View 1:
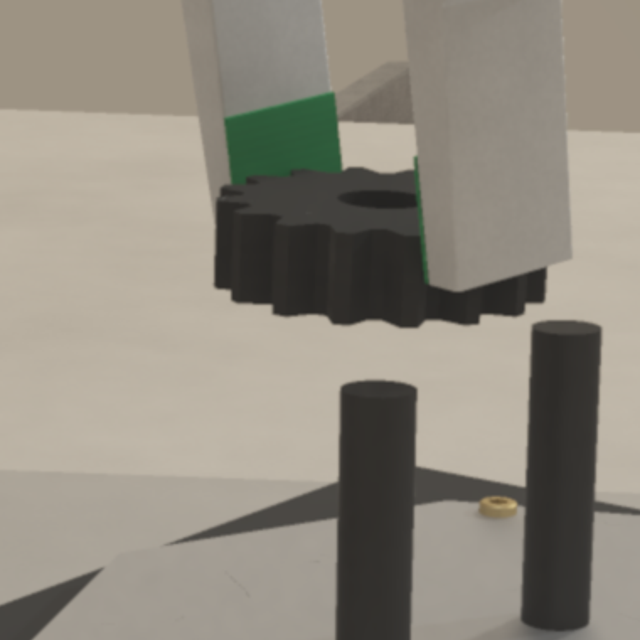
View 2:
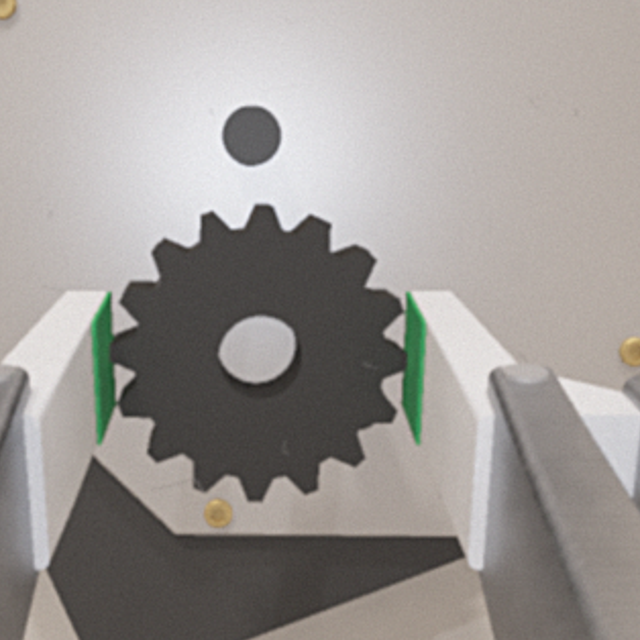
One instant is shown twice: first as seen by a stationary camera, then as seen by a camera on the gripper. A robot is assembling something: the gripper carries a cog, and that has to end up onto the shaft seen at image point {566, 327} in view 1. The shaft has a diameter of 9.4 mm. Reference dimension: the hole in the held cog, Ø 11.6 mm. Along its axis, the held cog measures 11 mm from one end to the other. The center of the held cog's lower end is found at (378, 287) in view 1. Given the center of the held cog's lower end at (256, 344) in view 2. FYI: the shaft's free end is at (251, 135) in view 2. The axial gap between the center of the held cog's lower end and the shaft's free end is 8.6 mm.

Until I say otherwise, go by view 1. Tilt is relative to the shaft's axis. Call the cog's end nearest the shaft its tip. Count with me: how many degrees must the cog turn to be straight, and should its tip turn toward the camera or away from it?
2.0 degrees, toward the camera.
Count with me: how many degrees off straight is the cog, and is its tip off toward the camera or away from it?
2.0 degrees, away from the camera.
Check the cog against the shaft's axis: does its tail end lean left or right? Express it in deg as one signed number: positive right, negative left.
+1.5
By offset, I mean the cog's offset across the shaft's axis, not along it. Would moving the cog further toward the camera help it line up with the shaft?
No
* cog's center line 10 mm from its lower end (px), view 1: (382, 210)
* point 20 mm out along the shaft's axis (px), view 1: (572, 178)
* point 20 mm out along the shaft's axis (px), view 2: (252, 131)
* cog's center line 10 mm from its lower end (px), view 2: (260, 356)
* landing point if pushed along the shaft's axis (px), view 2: (255, 335)
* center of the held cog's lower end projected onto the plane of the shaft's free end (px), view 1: (377, 353)
